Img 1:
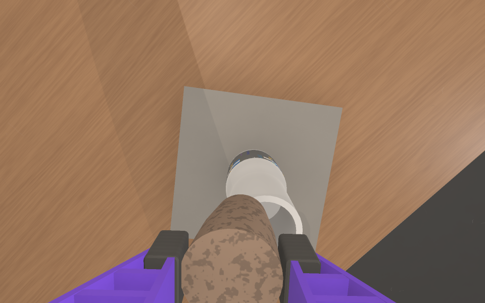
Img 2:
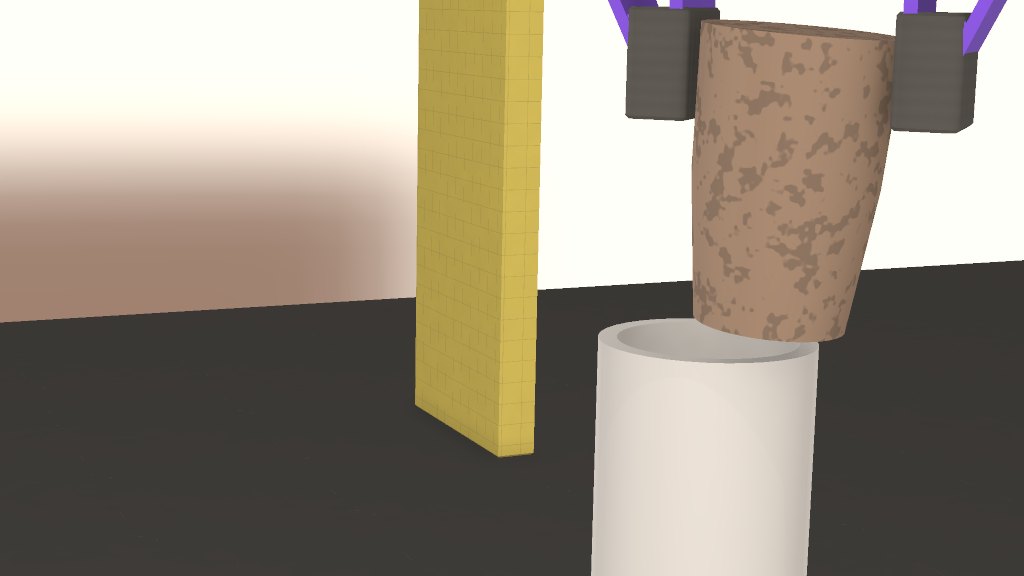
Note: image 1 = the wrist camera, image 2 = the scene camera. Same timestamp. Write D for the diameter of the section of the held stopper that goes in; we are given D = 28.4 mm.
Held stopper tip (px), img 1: [240, 219]
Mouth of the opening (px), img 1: [264, 231]
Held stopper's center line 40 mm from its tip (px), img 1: [232, 269]
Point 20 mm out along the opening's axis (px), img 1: [269, 254]
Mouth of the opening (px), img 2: [707, 339]
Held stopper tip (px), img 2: [768, 322]
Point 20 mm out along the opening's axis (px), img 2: [712, 216]
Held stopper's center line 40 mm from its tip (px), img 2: [799, 61]
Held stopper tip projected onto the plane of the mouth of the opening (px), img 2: [766, 355]
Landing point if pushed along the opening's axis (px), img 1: [240, 214]
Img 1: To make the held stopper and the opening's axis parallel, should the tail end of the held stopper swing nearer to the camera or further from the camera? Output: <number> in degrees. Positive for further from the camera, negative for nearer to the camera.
2
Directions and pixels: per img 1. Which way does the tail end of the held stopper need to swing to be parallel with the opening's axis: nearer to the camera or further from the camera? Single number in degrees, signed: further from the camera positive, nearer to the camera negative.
2
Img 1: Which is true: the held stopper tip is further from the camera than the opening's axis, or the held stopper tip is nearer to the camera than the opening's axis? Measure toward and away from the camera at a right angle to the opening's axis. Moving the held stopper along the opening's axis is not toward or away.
Nearer
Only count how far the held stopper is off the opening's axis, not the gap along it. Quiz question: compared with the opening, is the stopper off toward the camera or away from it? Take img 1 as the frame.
Toward it
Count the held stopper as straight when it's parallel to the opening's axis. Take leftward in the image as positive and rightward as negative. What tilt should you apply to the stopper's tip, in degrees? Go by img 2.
-4°
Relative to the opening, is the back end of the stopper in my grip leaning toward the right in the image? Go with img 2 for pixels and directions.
Yes
